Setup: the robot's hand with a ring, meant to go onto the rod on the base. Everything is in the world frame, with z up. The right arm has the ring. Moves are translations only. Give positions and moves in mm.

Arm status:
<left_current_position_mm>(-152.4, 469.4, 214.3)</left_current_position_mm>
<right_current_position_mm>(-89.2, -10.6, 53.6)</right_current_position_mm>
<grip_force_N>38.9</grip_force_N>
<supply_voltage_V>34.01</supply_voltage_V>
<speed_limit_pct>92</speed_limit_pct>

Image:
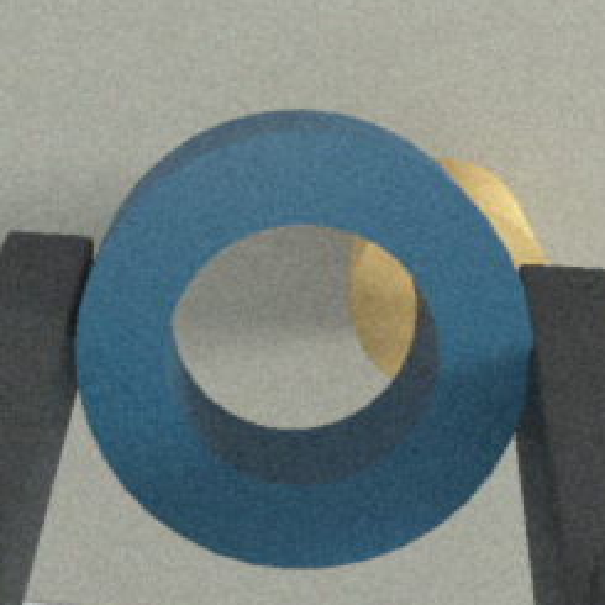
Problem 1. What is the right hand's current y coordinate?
-10.6 mm
